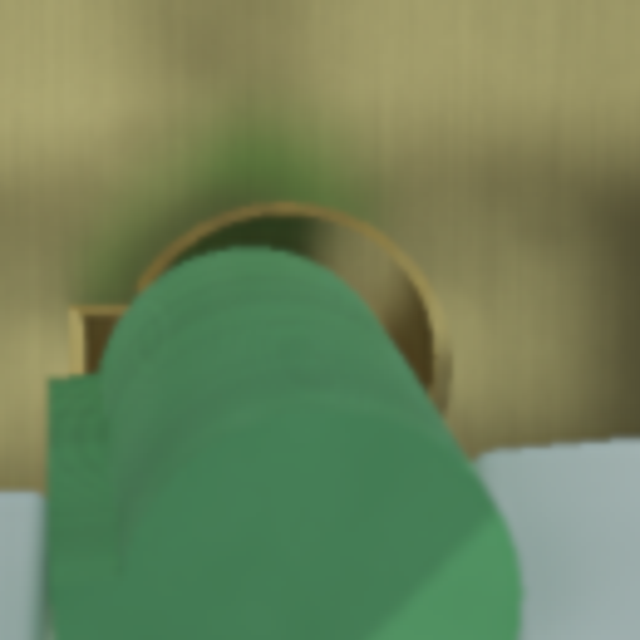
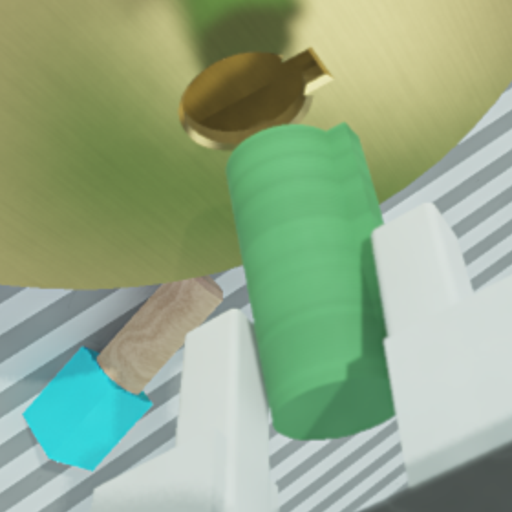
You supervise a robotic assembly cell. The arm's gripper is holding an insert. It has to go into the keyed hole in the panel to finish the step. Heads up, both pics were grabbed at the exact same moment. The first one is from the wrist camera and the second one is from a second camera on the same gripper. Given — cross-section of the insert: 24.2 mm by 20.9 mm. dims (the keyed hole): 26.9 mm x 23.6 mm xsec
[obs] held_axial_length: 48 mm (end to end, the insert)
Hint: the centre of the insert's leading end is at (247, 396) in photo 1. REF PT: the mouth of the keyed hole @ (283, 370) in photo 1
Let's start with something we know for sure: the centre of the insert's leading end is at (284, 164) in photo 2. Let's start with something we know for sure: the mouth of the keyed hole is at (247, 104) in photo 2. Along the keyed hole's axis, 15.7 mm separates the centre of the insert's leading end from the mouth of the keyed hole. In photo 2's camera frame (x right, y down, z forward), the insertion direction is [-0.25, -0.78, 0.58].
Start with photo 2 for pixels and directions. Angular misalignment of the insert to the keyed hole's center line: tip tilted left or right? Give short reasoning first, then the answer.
Tip at (284, 164)
30 mm back along its center line: (318, 309)
If it were straight, that would be at (328, 304)
The difference has a component of 11.5 px left
At about 6.3 px/mm, that's 11.5 / 6.3 = 1.8 mm
Its rear end leans asin(1.8 / 30) = 3° that way, so its tip points right
Answer: right
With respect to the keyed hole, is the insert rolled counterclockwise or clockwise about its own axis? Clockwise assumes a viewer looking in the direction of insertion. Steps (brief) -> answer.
Across its tip, its midline runs from (228, 193) to (343, 133)
Matched to the keyed hole, that would run from (225, 191) to (345, 136)
So it's rolled about 4° counterclockwise
Answer: counterclockwise
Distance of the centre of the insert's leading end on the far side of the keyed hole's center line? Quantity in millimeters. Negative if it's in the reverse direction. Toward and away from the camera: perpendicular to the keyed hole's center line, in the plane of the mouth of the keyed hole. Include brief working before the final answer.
Photo 2: tip at (284, 164), keyed hole at (247, 104)
Photo 1: tip at (247, 396), keyed hole at (283, 370)
Let g be the gap along the axis, d the offset away from photo 2's camera, and s the offset to the right in photo 2
s ≈ 3.3 mm
In photo 2 it looks 11.9 mm out along the axis: 0.73 g + 0.68 d - 0.01 s = 11.9
In photo 1 it looks 1.5 mm out along the axis: 0.22 g - 0.89 d - 0.4 s = 1.5
Solving: g = 15.7 mm, d = 0.7 mm
Answer: 0.7
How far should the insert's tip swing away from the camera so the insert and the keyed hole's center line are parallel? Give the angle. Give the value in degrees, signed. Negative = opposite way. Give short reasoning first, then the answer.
Tip at (284, 164)
30 mm back along its center line: (318, 309)
If it were straight, that would be at (328, 304)
The difference has a component of 1.5 px away from the camera
At about 3.18 px/mm, that's 1.5 / 3.18 = 0.5 mm
Its rear end leans asin(0.5 / 30) = 1° that way, so its tip points toward the camera
Answer: 1
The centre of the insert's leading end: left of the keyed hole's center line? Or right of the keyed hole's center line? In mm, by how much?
right, 3.3 mm
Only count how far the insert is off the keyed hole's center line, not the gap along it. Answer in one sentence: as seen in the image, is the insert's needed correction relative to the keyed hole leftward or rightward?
Its needed correction is leftward.
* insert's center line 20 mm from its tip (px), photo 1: (273, 470)
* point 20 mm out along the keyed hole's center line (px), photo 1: (292, 434)
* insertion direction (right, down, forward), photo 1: [-0.02, -0.21, 0.98]
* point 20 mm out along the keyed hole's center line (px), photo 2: (271, 185)
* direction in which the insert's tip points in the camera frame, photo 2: [-0.20, -0.80, 0.57]
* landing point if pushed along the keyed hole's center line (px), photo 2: (264, 101)
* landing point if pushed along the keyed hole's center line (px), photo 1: (244, 349)
